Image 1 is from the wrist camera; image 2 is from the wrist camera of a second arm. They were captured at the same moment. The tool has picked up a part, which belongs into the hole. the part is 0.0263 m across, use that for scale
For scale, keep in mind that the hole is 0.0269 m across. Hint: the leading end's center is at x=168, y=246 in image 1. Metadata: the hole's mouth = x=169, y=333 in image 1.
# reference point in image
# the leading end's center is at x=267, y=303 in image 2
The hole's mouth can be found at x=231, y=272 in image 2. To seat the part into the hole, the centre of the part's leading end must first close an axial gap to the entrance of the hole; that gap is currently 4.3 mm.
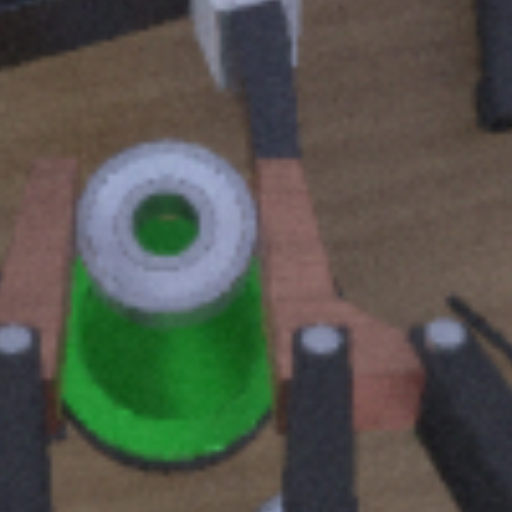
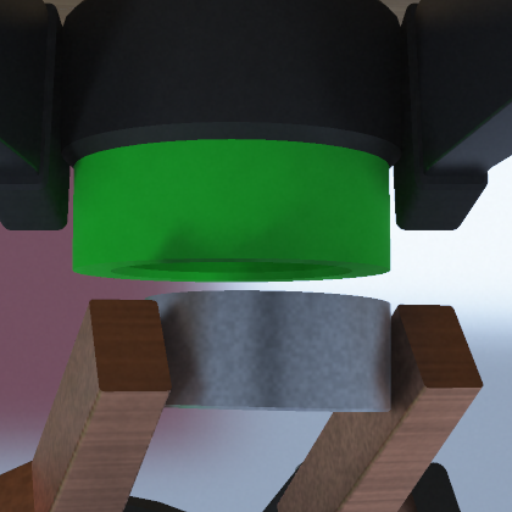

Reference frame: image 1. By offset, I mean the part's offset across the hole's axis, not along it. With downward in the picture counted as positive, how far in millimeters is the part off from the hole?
-12.9 mm

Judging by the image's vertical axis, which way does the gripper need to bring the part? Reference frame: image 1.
Down

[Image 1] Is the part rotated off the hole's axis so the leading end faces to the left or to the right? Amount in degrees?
right, 2 degrees

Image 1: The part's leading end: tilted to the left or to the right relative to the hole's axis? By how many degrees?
right, 2 degrees

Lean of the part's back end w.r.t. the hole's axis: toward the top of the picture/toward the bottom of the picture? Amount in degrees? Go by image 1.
up, 2 degrees

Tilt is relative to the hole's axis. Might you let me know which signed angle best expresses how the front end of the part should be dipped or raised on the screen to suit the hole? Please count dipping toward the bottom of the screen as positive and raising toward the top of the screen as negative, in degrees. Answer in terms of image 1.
-2°
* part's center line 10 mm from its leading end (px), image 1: x=166, y=226
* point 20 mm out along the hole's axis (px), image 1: x=170, y=308
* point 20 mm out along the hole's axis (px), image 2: x=231, y=441
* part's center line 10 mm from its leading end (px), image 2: x=265, y=397
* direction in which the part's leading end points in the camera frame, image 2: [0.02, -0.99, 0.13]
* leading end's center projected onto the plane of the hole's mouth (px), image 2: x=266, y=263
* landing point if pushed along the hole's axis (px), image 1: x=168, y=252
